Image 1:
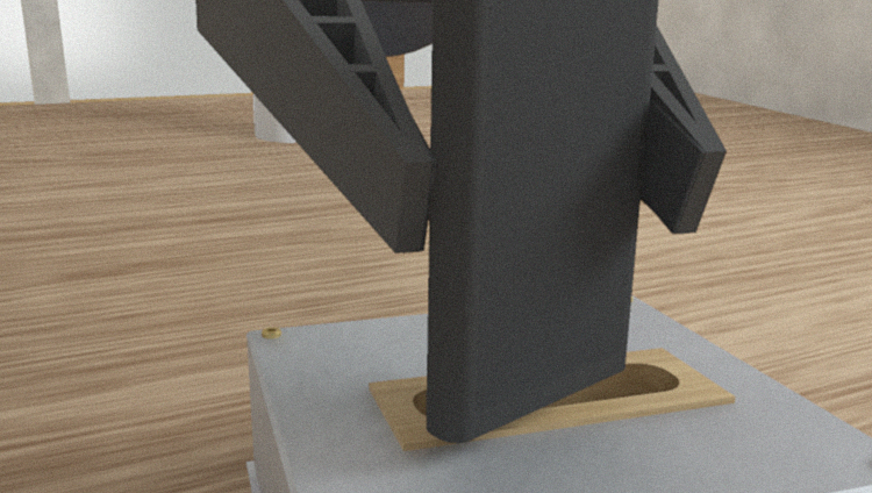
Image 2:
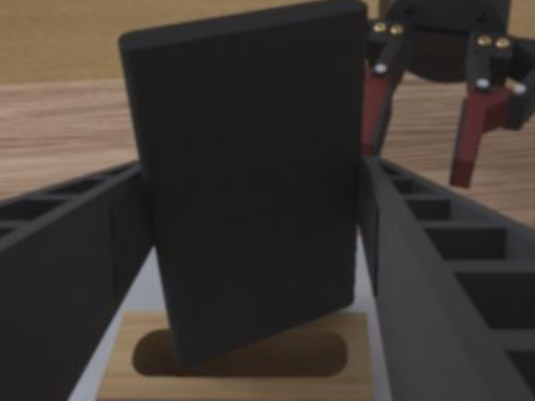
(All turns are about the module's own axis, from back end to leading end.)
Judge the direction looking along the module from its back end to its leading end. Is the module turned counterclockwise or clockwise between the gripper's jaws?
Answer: Counterclockwise

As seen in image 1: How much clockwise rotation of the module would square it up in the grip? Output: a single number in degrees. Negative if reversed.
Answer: 26

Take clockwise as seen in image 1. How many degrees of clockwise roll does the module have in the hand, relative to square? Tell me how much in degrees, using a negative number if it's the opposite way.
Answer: -26

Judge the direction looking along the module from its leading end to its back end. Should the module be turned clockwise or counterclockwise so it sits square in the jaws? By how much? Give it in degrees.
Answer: Counterclockwise, 26°
